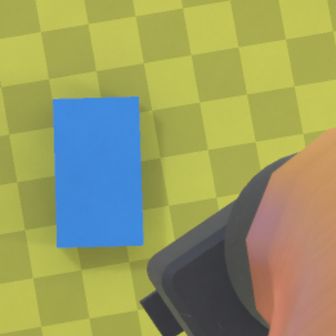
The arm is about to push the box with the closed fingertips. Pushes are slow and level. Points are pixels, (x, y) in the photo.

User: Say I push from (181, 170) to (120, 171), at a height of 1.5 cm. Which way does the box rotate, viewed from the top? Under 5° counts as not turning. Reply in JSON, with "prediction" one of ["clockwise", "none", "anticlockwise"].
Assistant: {"prediction": "none"}
